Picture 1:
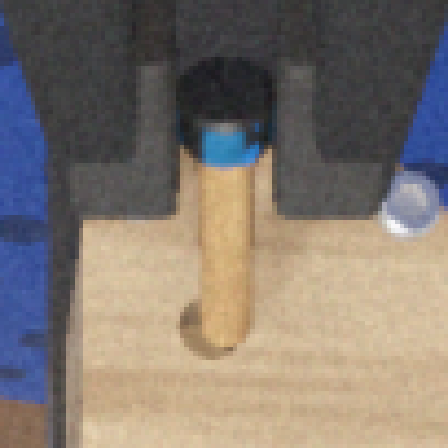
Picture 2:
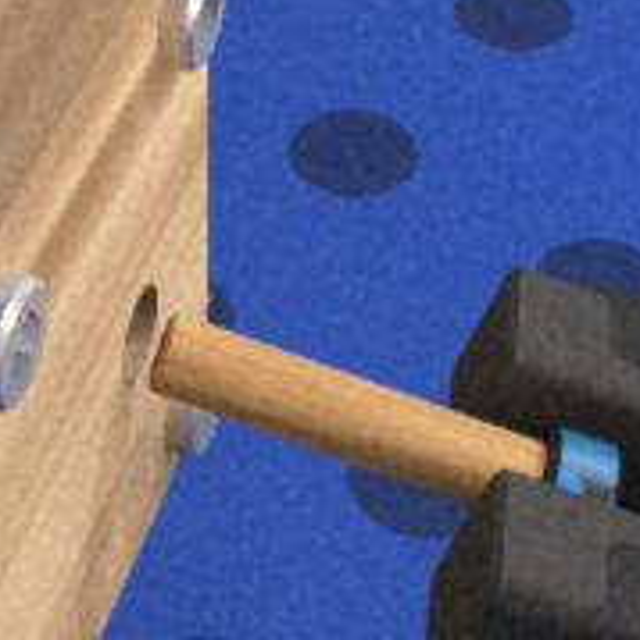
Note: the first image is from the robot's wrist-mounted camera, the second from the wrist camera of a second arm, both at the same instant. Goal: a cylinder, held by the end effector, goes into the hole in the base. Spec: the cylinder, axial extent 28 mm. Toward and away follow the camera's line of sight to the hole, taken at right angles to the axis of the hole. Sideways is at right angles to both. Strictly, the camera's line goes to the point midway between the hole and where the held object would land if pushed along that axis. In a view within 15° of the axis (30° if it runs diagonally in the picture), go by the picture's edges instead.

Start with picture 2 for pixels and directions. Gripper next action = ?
Tilt the cylinder's rear end 5° toward the top of the picture and 20° toward the viewer, pivoting on its tip. Move the cylinder 1 mm toward the top of the picture and 1 mm away from the viewer. Then guide it straight in.
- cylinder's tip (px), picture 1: [226, 327]
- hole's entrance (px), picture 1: [210, 328]
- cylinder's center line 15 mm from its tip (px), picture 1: [226, 215]
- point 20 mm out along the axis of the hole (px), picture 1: [249, 242]
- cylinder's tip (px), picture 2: [159, 350]
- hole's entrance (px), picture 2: [140, 334]
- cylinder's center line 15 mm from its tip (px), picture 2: [393, 433]
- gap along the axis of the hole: 2 mm
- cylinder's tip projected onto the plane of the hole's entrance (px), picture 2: [132, 343]
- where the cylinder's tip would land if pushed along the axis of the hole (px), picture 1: [223, 333]
